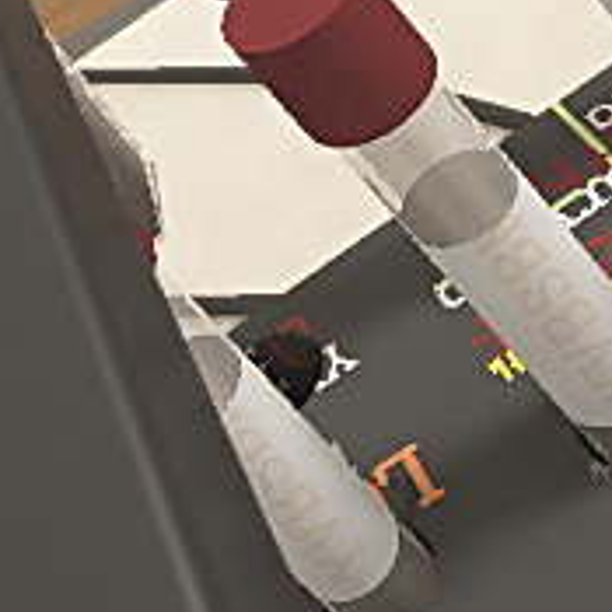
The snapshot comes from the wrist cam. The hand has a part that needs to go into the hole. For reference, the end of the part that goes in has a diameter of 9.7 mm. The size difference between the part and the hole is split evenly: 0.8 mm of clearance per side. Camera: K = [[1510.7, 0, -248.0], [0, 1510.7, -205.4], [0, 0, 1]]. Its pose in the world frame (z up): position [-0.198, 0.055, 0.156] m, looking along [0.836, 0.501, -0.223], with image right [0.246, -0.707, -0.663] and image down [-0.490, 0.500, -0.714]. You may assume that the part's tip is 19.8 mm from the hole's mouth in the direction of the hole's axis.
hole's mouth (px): [274, 376]
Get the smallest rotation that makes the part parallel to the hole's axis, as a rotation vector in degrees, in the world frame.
[-7, 9, 0]
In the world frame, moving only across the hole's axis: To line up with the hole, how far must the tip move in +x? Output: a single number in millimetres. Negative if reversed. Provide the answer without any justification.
-2.5
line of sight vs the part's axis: 44°
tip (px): [155, 236]
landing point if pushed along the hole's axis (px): [268, 358]
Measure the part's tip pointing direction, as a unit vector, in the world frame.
[0.15, 0.12, -0.98]
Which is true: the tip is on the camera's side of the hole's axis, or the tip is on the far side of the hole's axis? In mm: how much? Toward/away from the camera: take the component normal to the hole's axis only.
far side, 2.5 mm
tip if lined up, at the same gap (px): [159, 252]
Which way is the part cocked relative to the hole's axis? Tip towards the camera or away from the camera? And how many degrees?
away, 11°
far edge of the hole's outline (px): [248, 348]
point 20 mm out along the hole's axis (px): [158, 251]
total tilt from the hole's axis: 11°
